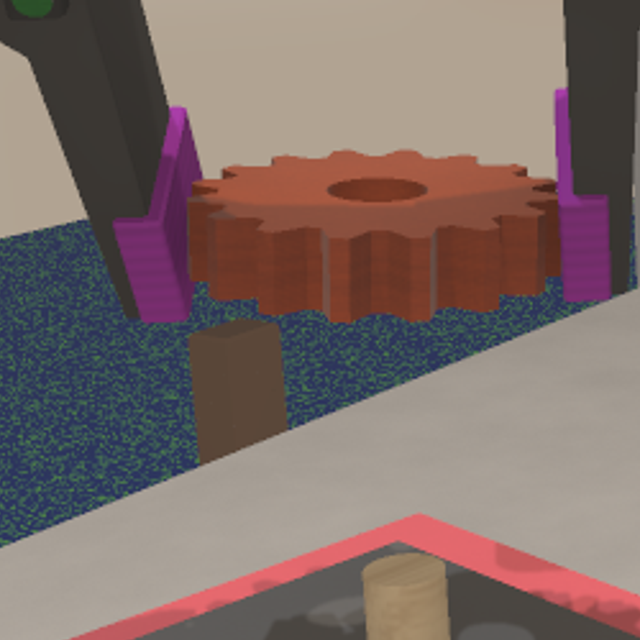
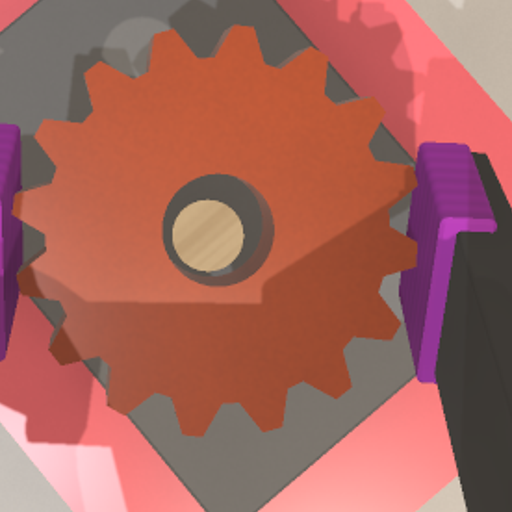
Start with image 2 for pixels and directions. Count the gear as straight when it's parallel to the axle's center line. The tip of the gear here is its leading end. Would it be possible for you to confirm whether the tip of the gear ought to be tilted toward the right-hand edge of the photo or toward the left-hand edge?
It ought to be tilted toward the right-hand edge.

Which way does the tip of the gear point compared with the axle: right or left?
Left

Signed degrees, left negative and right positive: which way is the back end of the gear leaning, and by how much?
+4.0°

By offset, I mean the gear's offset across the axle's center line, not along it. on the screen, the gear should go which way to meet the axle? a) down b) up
a

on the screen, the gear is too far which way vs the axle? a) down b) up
b

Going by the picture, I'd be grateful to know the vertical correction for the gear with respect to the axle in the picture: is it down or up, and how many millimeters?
Down, 2.5 mm

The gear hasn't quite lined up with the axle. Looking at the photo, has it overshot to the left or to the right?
It has overshot to the left.

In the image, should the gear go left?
No

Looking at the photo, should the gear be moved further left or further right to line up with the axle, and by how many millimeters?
Further right, 0.8 mm

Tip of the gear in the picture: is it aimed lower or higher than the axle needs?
higher

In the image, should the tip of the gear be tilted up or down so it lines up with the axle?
down
